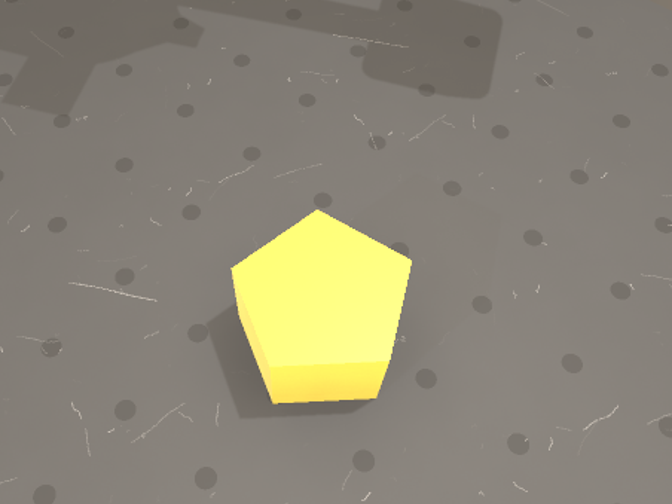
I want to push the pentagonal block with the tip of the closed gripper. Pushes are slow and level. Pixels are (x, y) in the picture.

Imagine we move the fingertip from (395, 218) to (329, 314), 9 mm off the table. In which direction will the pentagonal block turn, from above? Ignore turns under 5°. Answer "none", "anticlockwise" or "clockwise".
none

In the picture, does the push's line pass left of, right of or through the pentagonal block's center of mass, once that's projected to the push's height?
Through it

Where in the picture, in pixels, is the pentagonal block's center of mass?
(321, 314)

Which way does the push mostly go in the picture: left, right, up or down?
down
